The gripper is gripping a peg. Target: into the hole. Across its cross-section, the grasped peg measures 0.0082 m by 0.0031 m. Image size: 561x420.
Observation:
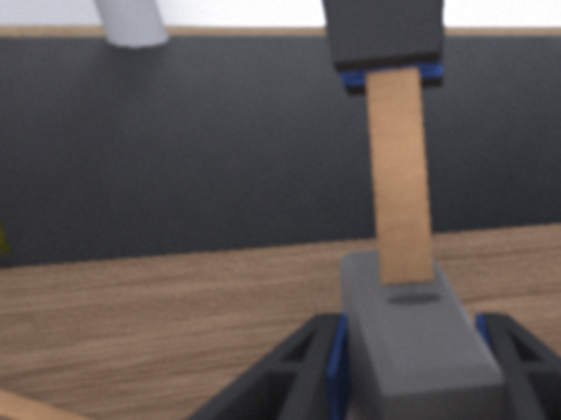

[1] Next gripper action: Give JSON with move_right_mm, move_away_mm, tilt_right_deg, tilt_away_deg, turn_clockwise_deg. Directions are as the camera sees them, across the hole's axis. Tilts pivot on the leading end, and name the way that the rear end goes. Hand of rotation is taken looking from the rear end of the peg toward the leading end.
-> {"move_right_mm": 1.2, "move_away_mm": -0.5, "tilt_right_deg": 6, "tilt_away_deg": -32, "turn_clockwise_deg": -17}
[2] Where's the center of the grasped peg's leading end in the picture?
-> (407, 282)
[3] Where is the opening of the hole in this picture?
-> (414, 299)
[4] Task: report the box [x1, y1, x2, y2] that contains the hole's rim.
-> [387, 293, 441, 305]
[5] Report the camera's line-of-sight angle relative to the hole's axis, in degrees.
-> 62
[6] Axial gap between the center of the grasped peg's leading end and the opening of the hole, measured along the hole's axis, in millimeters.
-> 2.5 mm
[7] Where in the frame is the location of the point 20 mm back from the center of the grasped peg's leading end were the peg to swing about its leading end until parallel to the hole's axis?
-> (411, 154)
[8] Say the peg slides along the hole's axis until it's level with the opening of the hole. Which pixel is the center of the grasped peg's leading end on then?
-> (406, 297)
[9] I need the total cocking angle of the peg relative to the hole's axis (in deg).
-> 33
